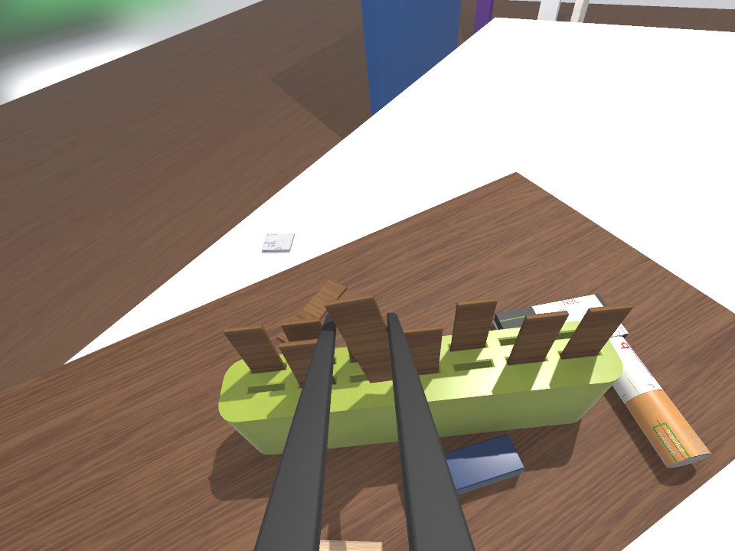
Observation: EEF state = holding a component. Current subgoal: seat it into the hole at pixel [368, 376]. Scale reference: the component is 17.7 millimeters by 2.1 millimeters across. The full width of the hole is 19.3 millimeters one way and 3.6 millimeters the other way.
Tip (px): (388, 379)
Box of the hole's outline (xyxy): [350, 371, 387, 381]
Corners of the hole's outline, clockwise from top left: (350, 375), (386, 371), (387, 377), (350, 381)
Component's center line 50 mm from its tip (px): (360, 323)
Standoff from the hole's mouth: 0.010 m
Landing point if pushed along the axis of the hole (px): (389, 387)

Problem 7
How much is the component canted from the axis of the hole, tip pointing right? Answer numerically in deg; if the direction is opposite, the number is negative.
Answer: 9

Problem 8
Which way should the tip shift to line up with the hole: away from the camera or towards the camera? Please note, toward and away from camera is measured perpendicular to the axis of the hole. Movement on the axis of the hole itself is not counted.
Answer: Away

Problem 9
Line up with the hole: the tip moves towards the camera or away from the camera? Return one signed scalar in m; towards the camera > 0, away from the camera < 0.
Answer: -0.008

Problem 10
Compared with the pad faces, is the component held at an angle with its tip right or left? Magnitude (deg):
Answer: Right, 15 deg
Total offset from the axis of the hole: 0.012 m
